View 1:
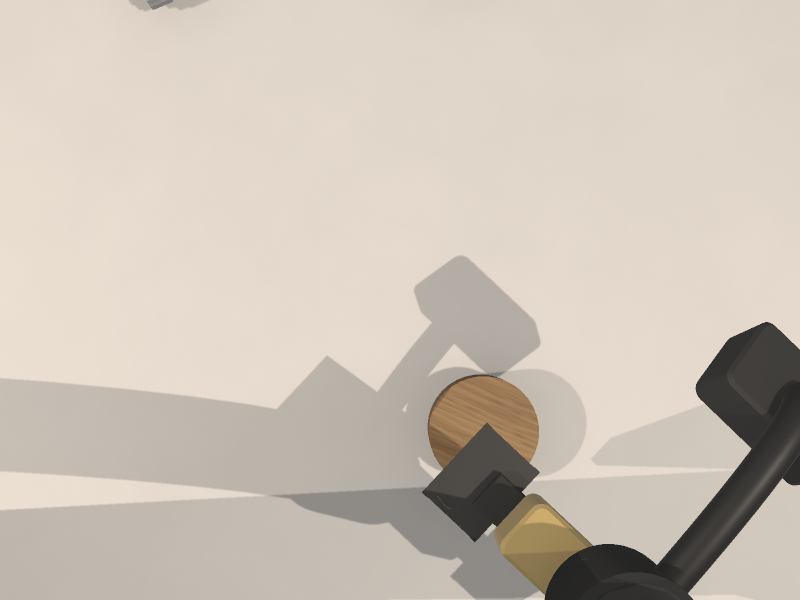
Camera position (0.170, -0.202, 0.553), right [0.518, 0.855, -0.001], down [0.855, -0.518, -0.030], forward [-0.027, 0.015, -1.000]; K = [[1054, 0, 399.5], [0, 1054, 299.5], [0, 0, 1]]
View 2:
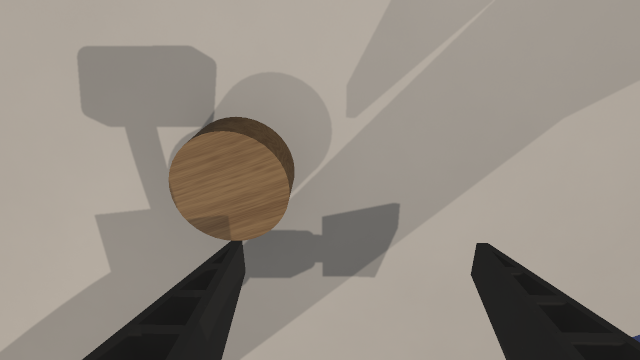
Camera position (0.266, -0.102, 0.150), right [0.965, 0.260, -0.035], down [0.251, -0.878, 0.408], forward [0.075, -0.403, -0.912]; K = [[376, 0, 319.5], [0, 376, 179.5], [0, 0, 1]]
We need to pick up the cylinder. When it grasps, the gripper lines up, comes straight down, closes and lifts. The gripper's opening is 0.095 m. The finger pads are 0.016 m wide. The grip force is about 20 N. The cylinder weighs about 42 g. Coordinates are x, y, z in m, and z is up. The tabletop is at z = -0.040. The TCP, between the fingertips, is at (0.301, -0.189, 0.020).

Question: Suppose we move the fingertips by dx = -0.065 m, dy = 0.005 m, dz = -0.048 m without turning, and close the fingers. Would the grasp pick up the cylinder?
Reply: Yes.

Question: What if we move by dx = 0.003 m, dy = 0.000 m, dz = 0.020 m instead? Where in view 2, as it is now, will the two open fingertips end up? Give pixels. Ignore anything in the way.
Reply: (240, 289) and (499, 293)

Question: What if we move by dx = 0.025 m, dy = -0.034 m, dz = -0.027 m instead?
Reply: (290, 289) and (473, 292)

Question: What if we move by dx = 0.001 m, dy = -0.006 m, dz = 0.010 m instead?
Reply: (238, 283) and (477, 287)

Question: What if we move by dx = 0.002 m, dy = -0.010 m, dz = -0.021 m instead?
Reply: (254, 248) and (454, 250)
